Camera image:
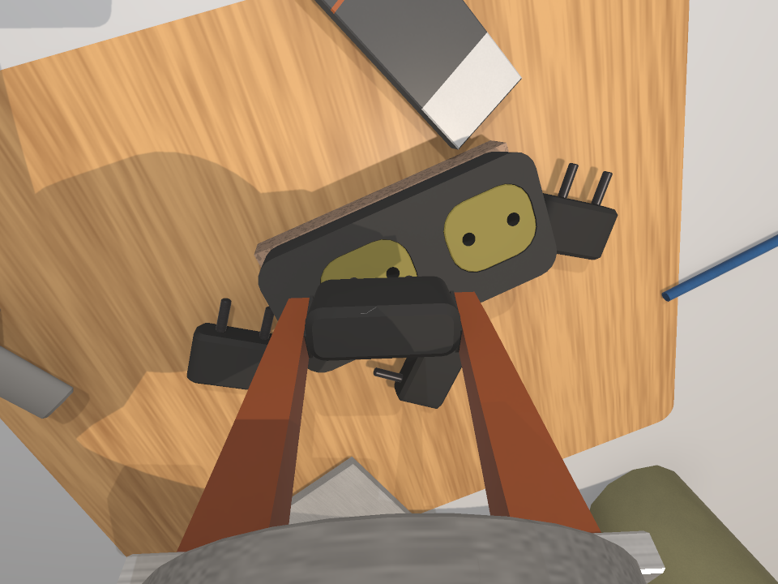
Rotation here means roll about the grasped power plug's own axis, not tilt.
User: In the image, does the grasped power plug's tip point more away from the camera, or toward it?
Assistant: Away

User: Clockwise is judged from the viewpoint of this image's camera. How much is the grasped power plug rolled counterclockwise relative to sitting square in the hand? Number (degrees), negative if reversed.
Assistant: 0

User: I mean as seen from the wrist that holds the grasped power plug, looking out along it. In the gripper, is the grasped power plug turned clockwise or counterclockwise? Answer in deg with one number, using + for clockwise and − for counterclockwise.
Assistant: 0
